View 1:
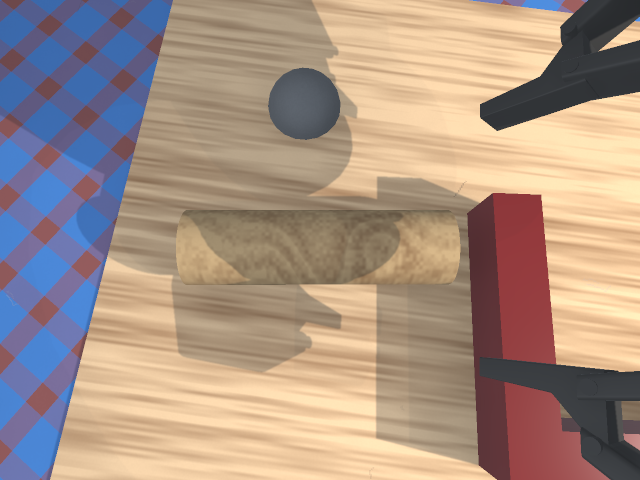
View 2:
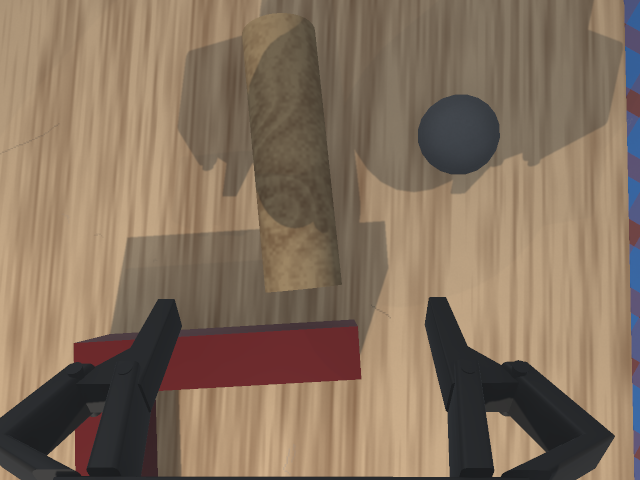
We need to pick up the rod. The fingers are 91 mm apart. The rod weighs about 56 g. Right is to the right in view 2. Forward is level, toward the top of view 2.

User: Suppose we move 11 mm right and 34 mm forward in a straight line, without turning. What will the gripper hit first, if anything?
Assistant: Nothing
